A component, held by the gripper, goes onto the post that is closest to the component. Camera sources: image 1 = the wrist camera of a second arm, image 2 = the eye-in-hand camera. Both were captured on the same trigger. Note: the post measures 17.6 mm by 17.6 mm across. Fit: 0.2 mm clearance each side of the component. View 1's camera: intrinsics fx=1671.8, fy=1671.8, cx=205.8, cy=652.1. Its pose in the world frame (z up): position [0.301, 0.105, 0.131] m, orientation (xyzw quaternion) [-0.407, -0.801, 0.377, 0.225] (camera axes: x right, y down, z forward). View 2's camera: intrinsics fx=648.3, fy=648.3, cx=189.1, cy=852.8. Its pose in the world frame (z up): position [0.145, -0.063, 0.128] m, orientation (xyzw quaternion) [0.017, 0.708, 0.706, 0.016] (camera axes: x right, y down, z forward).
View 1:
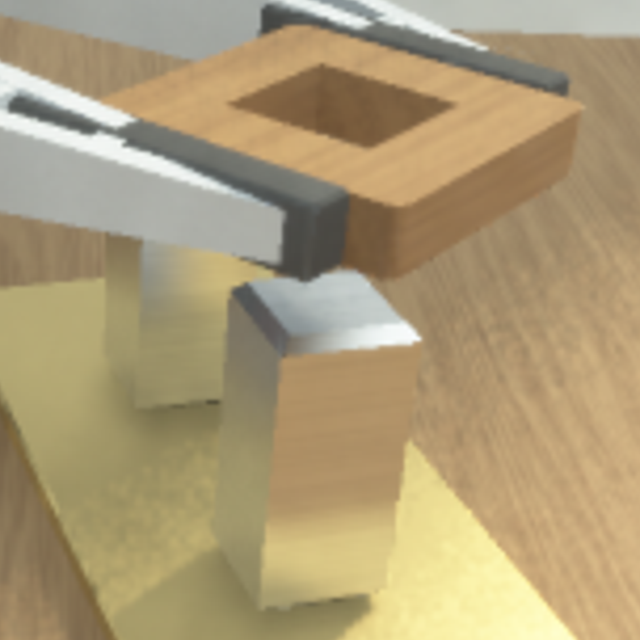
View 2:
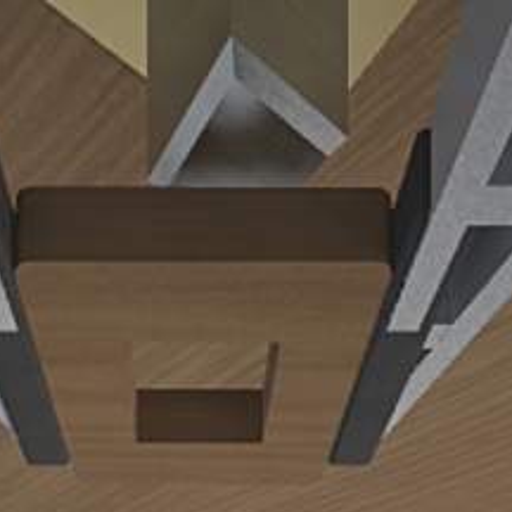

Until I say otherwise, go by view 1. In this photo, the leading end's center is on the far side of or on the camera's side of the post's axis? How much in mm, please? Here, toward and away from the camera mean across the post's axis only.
6.2 mm to the camera's side

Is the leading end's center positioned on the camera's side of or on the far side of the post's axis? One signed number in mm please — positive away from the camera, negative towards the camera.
-6.2

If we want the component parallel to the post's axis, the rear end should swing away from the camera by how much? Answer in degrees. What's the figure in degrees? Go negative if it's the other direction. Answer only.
0.1

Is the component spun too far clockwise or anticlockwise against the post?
anticlockwise

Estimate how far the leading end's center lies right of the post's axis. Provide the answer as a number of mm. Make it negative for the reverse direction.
-0.2

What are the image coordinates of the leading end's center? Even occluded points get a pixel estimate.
[336, 175]

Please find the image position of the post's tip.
[325, 301]

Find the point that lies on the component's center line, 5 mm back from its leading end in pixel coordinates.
[341, 130]

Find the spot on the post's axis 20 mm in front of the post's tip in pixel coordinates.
[342, 135]

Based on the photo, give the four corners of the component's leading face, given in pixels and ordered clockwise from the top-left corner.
[87, 176], [292, 87], [575, 174], [391, 286]

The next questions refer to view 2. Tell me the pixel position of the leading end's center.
[200, 338]

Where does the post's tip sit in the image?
[244, 173]

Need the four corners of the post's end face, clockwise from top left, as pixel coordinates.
[234, 77], [328, 156], [252, 248], [165, 190]

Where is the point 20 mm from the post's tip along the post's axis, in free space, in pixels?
[245, 335]

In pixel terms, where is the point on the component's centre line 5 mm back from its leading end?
[200, 377]

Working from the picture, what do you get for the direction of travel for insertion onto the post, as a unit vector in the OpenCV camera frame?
[0.00, -1.00, 0.00]

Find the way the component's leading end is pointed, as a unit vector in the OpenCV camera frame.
[0.00, -1.00, 0.00]

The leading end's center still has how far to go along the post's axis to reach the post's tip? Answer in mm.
17.9 mm

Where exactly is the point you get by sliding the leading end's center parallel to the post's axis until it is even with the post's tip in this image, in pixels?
[200, 198]

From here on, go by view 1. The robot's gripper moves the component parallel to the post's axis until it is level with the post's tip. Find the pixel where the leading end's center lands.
[320, 325]

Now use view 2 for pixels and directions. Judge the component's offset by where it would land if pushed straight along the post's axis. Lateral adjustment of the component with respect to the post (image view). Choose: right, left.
Right

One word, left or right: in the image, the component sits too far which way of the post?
left
